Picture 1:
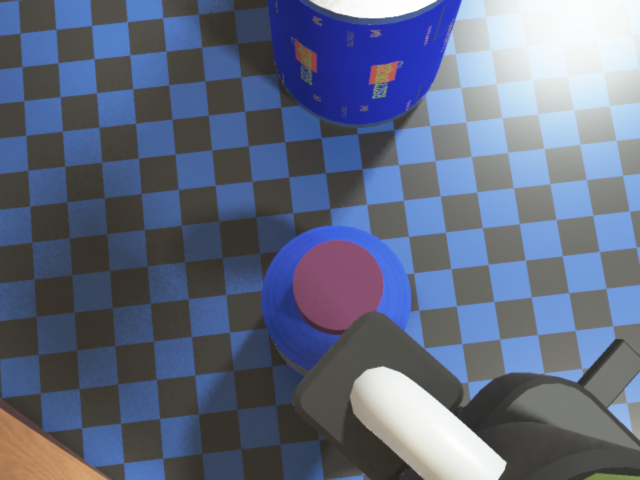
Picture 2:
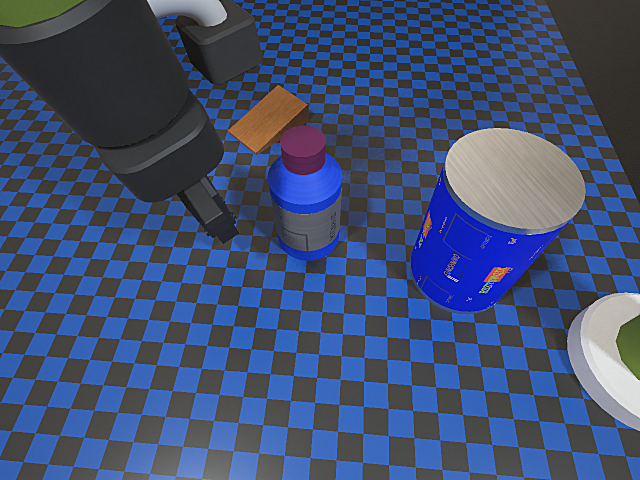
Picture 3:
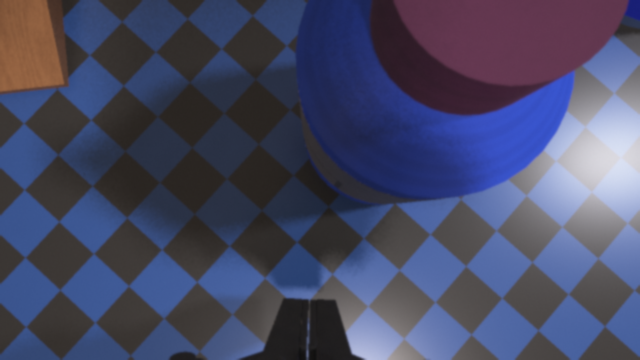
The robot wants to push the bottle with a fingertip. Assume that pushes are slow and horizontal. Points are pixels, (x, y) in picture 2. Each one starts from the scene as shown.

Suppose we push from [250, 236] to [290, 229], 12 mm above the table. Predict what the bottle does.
It slides along, and stays upright.

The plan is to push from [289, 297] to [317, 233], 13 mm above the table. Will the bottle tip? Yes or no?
No
